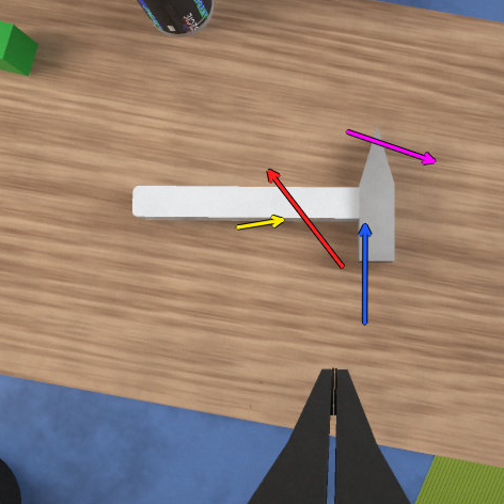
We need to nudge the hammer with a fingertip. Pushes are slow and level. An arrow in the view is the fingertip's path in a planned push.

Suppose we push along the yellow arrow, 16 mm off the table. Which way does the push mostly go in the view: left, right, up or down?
right

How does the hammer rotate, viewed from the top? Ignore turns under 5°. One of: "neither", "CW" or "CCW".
neither
